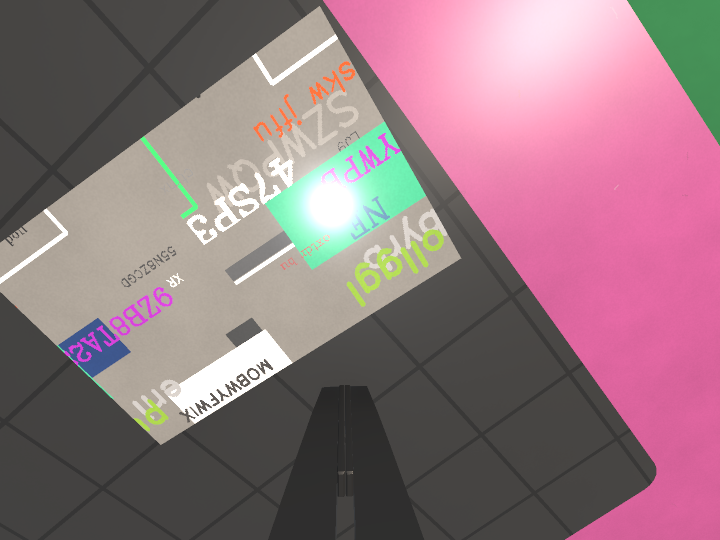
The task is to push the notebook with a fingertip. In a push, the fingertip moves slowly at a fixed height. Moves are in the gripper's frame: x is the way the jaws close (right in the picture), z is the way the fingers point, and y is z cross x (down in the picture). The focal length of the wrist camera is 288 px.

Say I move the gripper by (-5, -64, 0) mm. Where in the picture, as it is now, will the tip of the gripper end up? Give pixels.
(330, 238)

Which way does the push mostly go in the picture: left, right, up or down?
up

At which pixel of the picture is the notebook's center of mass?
(233, 257)

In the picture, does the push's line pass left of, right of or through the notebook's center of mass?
Right of it

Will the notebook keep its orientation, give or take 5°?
No
